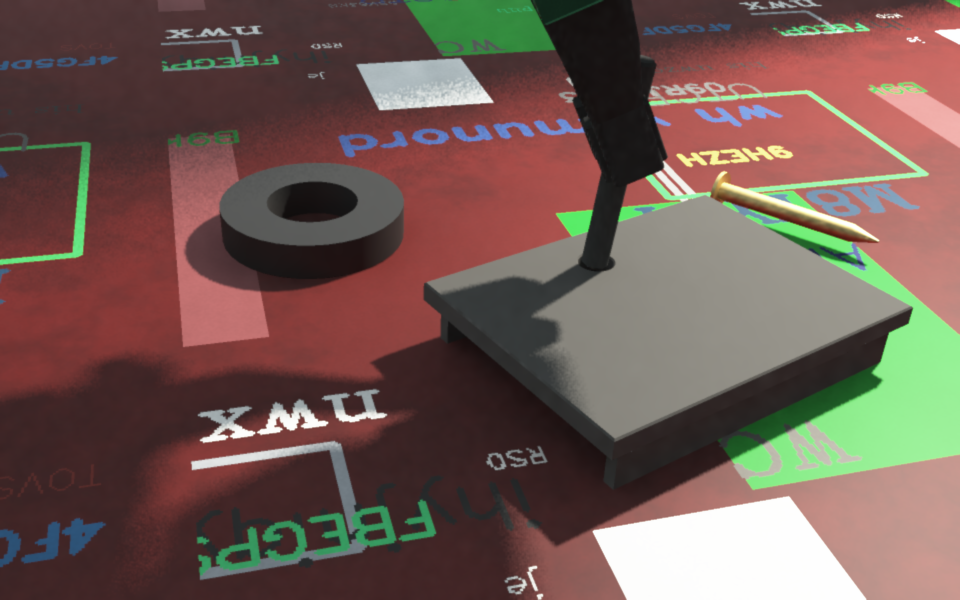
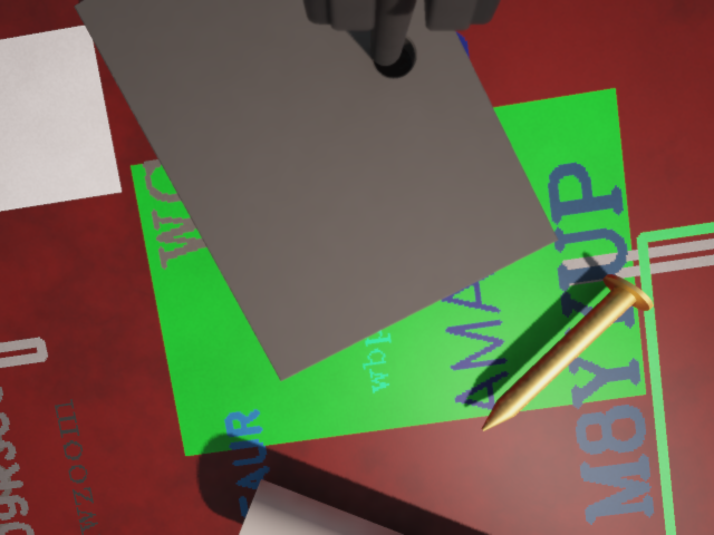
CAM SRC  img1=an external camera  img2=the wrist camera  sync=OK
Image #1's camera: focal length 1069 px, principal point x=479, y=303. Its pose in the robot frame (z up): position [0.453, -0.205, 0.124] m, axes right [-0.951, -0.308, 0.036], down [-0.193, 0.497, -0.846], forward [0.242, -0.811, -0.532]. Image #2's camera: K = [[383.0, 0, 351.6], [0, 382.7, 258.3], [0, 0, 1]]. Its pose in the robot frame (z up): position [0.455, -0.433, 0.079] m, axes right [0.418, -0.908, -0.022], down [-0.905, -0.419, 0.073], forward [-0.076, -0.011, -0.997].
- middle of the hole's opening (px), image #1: x=595, y=261
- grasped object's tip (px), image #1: x=594, y=263
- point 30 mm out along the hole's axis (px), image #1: x=608, y=144
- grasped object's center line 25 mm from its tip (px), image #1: x=616, y=167
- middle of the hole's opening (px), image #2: x=393, y=55
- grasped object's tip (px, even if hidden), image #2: x=385, y=49
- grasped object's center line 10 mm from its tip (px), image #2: x=389, y=29
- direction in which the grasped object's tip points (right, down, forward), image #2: [0.02, -0.19, 0.98]
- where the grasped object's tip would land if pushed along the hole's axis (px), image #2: x=385, y=50
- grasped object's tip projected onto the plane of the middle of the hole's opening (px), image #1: x=593, y=265
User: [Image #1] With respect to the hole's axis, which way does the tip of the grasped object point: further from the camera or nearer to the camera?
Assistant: nearer
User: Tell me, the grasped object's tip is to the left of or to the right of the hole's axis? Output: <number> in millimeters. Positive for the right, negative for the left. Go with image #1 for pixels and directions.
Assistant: -0.4
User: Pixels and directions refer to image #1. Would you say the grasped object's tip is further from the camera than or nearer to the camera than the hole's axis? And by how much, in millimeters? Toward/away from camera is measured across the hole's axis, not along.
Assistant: 1.9 mm nearer
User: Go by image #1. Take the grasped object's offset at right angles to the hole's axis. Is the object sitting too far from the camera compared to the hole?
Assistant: No
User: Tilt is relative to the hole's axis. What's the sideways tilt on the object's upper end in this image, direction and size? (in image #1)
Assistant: Right, 6°
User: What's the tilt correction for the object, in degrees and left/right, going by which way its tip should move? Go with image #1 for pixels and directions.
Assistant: 6° right
